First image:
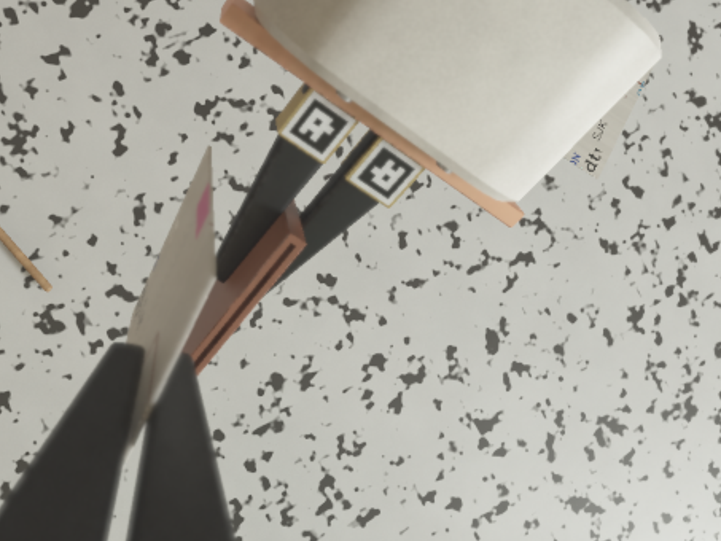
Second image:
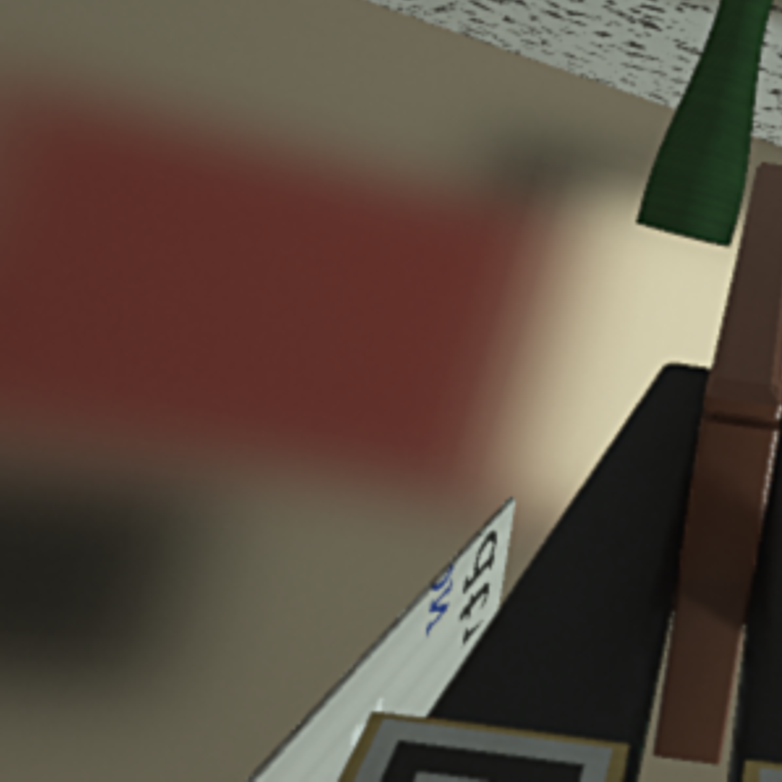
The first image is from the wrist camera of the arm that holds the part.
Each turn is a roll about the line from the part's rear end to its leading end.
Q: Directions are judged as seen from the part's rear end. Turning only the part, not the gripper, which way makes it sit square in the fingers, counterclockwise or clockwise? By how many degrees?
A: 13° counterclockwise
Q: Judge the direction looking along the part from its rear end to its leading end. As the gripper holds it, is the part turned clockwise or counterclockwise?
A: Clockwise
